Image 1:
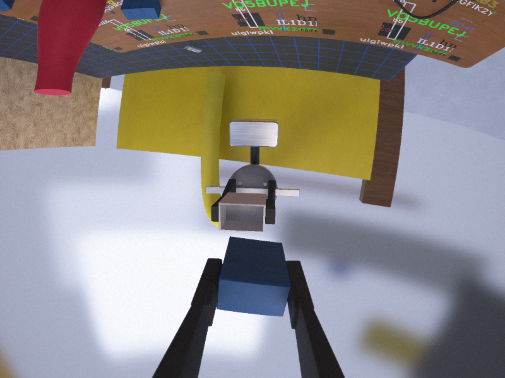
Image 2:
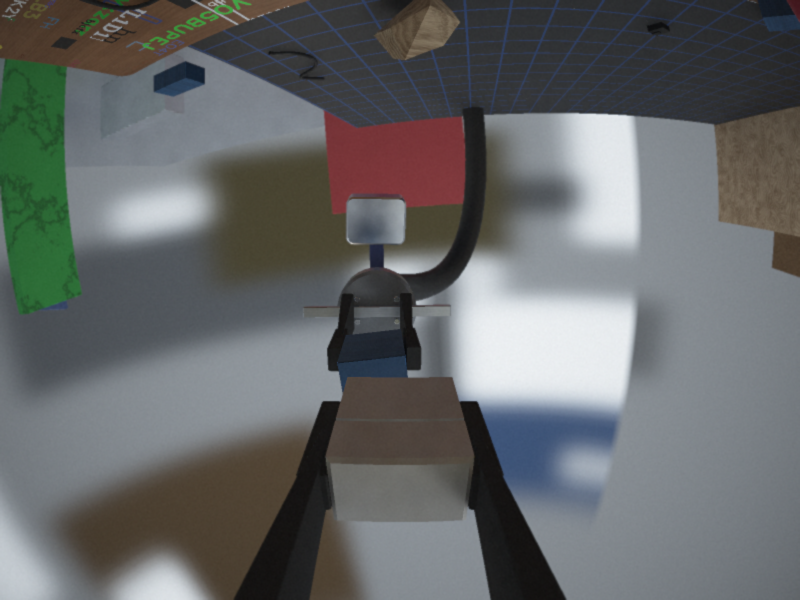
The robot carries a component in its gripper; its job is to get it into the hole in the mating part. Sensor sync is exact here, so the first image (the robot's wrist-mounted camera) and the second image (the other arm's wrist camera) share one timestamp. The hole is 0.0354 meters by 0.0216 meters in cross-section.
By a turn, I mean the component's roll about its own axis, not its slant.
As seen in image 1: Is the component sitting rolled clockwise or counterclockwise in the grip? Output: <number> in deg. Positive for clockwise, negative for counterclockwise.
+6
